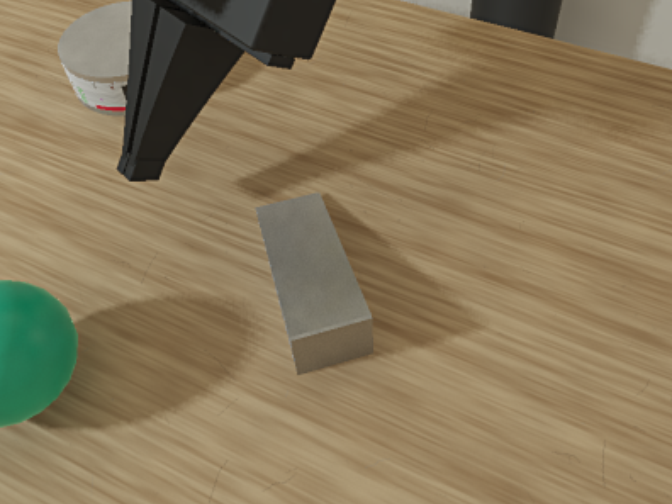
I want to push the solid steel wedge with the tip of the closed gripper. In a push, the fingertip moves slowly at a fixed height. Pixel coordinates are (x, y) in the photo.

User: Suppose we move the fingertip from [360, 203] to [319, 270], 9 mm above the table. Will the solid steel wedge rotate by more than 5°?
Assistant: Yes.
